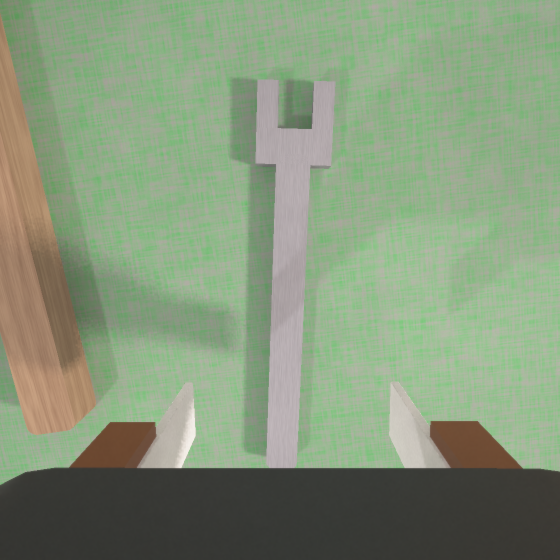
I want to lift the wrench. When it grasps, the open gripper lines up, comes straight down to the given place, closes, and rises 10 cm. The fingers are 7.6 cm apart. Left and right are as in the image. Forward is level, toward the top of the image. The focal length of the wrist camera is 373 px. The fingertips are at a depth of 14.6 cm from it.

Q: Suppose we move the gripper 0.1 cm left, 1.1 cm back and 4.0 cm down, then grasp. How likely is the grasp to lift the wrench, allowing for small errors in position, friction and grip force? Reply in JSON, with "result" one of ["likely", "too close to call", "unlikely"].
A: {"result": "too close to call"}

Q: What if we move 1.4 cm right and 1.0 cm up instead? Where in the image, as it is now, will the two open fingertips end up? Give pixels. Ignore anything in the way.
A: (225, 423) and (436, 422)

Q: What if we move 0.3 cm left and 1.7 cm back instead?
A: (188, 448) and (379, 448)

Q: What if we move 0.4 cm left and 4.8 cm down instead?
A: (209, 364) and (356, 363)
